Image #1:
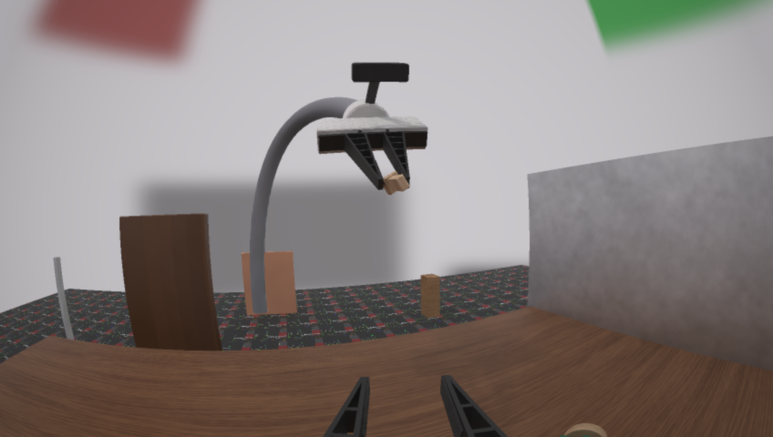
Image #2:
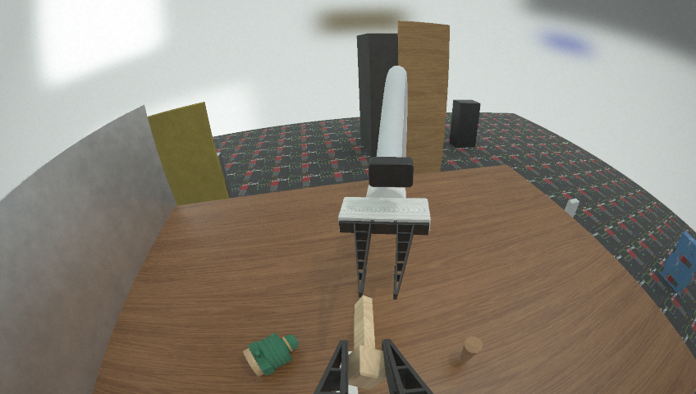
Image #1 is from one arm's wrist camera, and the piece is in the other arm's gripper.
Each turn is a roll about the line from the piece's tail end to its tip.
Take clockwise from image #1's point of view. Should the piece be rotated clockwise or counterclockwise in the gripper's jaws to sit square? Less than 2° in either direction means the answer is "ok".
clockwise

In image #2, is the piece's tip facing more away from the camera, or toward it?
away

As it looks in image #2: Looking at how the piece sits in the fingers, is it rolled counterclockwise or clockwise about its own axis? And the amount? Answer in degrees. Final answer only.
29° clockwise

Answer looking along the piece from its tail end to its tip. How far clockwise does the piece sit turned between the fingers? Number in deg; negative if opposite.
29

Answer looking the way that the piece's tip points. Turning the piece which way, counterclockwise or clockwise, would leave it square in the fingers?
counterclockwise

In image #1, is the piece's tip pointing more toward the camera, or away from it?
toward
